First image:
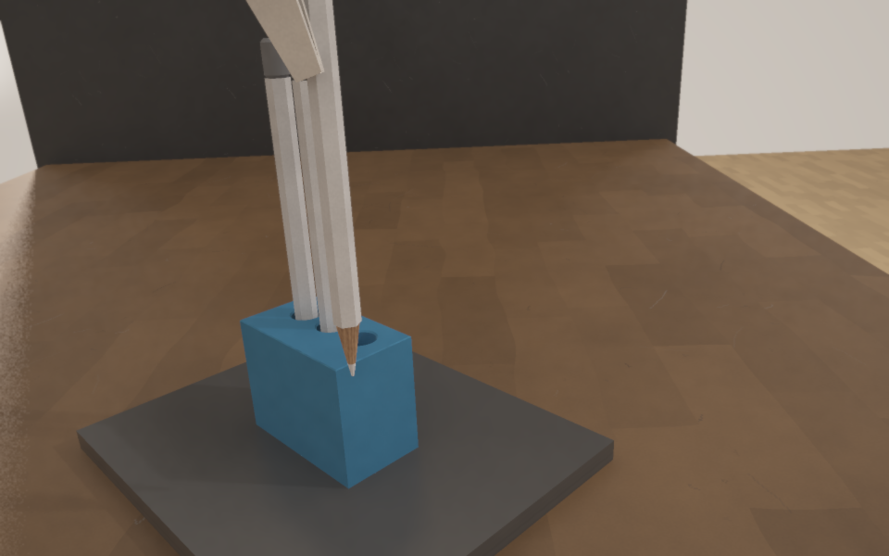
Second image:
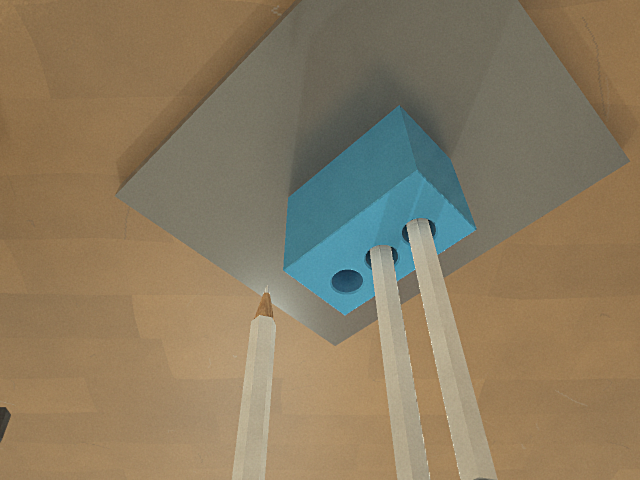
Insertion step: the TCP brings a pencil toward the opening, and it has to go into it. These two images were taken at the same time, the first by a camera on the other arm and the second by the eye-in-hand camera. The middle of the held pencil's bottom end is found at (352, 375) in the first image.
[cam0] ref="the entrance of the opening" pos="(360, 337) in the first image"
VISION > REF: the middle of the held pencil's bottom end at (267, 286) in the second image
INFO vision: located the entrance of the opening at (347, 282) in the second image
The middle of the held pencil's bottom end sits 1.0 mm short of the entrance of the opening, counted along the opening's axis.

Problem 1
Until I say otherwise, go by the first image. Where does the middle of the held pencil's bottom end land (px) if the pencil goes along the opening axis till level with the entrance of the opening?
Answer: (353, 378)

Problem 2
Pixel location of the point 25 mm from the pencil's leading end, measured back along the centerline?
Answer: (345, 299)

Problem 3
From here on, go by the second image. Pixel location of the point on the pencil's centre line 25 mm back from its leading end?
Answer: (261, 341)

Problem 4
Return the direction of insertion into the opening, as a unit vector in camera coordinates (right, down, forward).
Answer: [-0.01, -0.63, 0.78]

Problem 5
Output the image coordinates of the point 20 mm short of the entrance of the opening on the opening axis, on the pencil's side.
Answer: (350, 325)

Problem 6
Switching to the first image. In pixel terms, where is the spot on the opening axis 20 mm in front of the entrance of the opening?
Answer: (354, 282)

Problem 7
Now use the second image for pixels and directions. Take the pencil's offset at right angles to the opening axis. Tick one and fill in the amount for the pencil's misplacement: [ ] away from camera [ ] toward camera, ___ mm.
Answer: Away from camera, 1.4 mm

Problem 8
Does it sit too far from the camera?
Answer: Yes.

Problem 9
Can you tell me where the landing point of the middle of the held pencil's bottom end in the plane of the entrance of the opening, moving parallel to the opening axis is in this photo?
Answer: (267, 284)

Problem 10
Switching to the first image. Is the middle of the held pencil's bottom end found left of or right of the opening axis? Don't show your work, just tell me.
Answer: left

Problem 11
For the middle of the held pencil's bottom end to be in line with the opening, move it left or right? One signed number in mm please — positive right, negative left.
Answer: +3.4
